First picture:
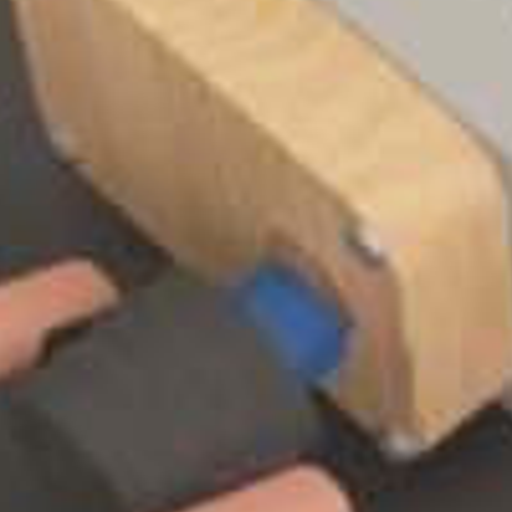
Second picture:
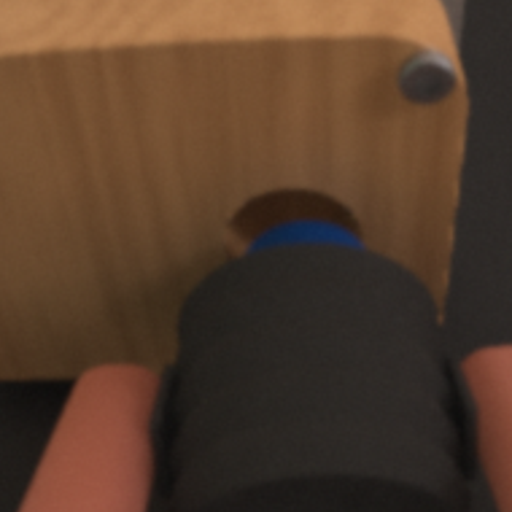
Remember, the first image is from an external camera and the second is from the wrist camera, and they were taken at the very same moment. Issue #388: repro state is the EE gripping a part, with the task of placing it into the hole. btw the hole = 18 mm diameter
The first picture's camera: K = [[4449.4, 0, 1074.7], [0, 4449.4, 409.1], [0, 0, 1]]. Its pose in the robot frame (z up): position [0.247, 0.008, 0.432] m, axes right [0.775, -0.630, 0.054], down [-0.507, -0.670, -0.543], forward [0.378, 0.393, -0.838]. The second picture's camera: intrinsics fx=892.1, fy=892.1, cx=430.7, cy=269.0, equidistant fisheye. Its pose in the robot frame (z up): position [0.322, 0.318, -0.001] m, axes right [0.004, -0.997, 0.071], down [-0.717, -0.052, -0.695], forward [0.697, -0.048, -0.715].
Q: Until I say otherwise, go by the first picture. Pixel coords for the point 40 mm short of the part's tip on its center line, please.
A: x=85, y=482
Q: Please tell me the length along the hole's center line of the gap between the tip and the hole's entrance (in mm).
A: 1.7 mm
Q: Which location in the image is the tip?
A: x=308, y=308
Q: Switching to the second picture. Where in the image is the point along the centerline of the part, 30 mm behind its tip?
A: x=315, y=457
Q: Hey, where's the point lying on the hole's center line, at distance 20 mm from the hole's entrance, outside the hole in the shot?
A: x=295, y=359
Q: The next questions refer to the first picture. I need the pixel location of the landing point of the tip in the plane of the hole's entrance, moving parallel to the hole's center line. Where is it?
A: x=317, y=301
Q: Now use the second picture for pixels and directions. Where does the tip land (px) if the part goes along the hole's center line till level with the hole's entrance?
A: x=305, y=257
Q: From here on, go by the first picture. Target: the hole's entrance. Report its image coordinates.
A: x=307, y=282
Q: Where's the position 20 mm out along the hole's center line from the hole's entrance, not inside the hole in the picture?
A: x=197, y=366
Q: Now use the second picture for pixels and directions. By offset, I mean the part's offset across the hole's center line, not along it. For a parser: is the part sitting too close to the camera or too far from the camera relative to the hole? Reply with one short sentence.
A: It is too far from the camera.
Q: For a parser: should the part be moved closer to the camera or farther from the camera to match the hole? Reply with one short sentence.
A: It should be moved closer to the camera.
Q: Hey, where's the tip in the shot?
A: x=305, y=265
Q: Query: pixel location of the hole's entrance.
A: x=292, y=241
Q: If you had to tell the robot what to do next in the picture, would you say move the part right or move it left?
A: I'd say move it left.
